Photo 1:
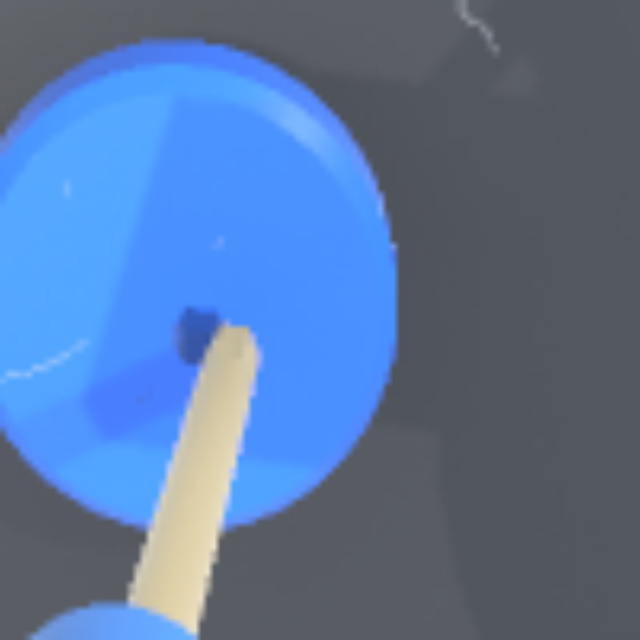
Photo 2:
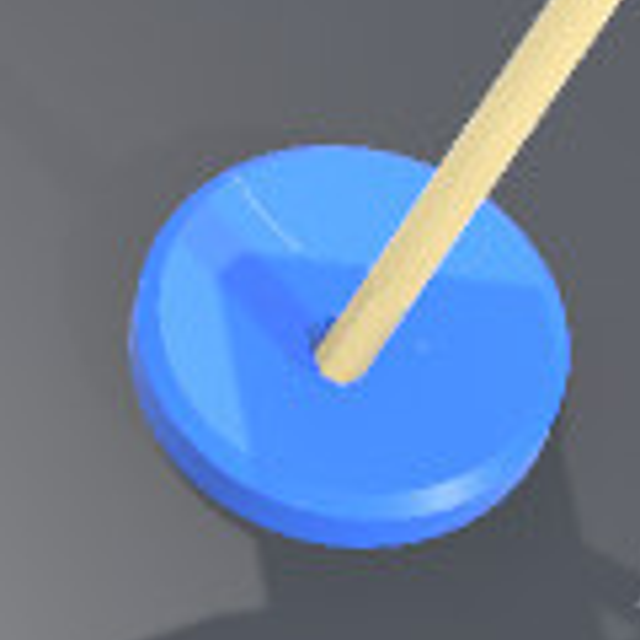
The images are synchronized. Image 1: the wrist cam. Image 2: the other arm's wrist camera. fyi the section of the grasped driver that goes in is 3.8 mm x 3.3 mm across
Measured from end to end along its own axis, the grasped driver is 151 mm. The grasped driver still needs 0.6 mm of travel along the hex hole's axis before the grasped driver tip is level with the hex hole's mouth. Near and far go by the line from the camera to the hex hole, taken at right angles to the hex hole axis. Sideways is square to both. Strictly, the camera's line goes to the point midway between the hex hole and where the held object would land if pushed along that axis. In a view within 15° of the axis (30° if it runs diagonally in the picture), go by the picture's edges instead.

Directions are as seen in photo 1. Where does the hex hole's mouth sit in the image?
(199, 337)

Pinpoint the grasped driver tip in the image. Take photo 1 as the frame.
(234, 351)

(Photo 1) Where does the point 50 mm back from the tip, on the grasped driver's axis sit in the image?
(169, 589)

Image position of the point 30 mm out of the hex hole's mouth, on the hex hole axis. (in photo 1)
(198, 610)

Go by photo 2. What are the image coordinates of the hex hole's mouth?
(334, 340)

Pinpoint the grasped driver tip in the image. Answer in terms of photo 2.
(337, 367)

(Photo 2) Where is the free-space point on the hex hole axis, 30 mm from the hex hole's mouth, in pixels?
(413, 115)

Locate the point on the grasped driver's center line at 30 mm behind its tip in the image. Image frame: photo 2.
(513, 105)

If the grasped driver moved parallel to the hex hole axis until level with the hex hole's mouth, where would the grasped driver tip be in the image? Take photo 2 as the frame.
(335, 371)

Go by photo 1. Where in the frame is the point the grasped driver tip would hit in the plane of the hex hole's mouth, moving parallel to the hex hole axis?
(234, 347)

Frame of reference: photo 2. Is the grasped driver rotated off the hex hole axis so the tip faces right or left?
Left

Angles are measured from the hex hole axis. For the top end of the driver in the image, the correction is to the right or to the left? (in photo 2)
left

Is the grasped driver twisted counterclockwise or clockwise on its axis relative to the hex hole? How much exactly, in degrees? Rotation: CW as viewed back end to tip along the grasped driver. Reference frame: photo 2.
Unclear from this view: somewhere between 6° clockwise and 22° counterclockwise. I'd look again from closer, or from another side.

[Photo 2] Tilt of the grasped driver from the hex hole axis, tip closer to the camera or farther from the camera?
Closer

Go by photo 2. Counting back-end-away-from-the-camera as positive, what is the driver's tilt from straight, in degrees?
12 degrees

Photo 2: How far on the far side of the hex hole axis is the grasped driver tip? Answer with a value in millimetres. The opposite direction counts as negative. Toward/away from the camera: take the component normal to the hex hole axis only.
-2

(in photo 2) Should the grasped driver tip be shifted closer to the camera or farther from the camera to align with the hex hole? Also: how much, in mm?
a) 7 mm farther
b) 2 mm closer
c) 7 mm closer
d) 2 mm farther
d

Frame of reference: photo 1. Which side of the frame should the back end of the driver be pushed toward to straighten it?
Right

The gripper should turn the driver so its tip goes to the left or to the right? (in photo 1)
So the tip goes to the left.
